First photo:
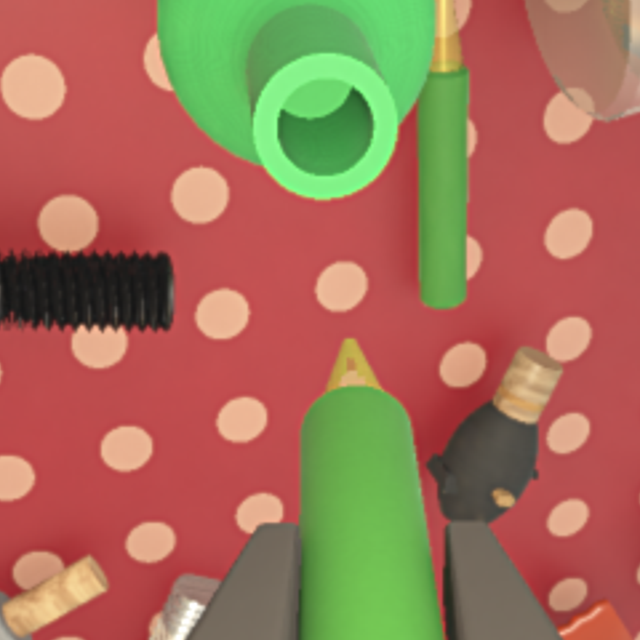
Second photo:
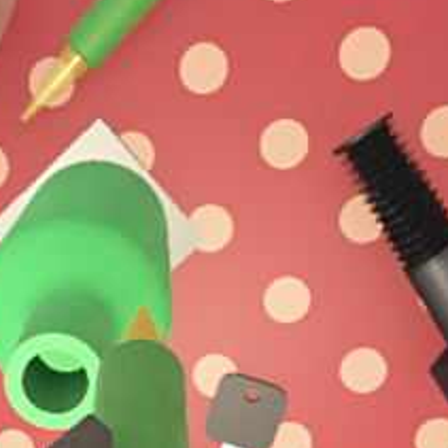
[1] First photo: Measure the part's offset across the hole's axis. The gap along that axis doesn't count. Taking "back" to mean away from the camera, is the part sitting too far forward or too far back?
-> too far back

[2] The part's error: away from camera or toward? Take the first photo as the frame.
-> Away from the camera.

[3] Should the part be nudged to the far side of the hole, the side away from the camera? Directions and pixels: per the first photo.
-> No

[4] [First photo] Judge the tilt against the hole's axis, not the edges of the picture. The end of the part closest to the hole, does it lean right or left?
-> It leans right.

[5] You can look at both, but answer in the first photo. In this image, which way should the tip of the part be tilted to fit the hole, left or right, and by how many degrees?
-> Left, 3 degrees

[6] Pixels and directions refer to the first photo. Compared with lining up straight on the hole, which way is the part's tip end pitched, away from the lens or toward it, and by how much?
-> Away from the lens, 5°
